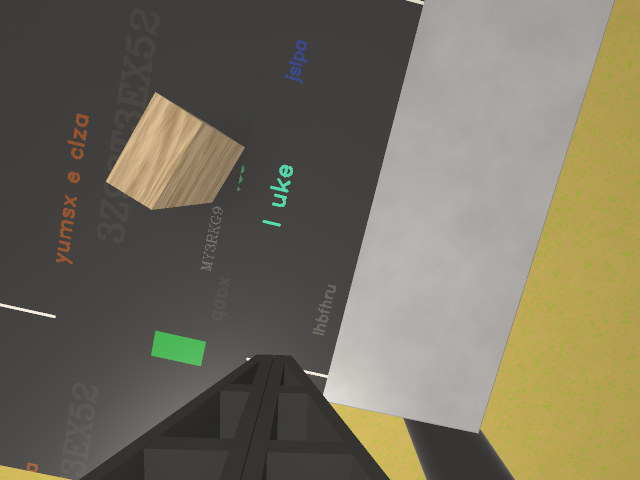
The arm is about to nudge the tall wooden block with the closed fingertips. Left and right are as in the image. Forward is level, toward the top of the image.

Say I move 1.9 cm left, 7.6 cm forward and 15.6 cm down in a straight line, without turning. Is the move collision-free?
No.
